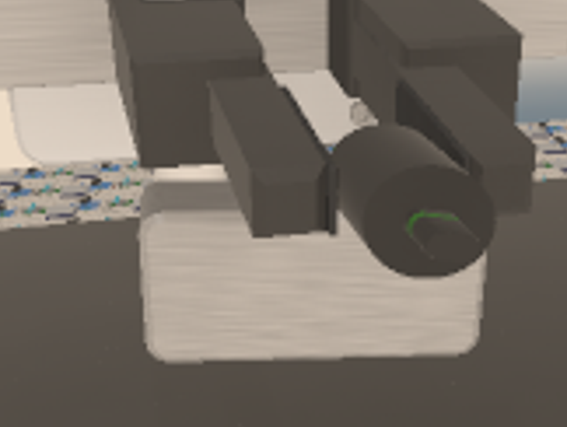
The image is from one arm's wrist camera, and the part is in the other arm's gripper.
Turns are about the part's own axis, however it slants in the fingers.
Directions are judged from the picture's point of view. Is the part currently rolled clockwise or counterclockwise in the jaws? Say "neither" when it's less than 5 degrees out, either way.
Clockwise
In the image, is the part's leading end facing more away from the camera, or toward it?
Toward
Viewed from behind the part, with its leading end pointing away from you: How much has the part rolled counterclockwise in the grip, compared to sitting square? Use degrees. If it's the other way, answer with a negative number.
12
